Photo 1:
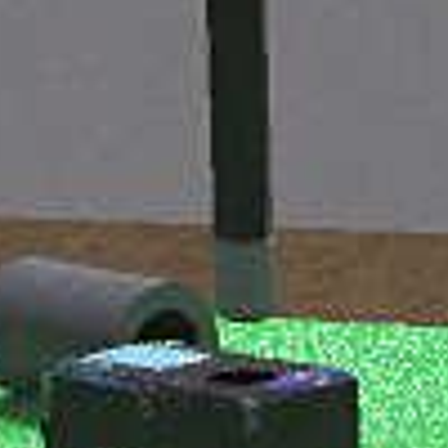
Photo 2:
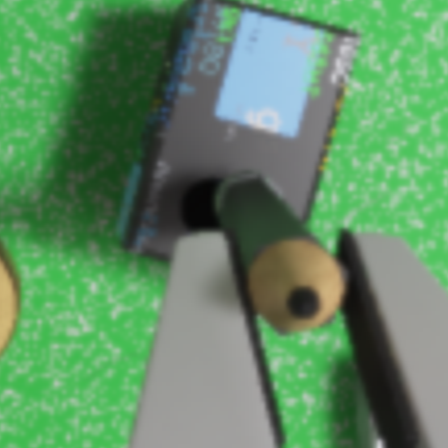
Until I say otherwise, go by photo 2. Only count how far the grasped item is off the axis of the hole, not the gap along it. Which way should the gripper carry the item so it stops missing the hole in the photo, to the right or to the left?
It should carry it to the left.
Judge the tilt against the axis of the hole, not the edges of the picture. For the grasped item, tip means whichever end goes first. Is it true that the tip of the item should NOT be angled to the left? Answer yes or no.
no
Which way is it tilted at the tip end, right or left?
right
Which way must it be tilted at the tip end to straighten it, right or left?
left
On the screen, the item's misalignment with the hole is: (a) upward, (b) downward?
(a) upward
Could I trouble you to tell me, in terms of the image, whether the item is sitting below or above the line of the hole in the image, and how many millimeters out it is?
Above, 1.7 mm
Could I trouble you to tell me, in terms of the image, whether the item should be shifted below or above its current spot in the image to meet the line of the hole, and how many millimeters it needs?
Below, 1.7 mm
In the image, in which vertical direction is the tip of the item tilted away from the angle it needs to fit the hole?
Up
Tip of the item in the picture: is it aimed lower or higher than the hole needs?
higher
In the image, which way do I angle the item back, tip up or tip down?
Tip down
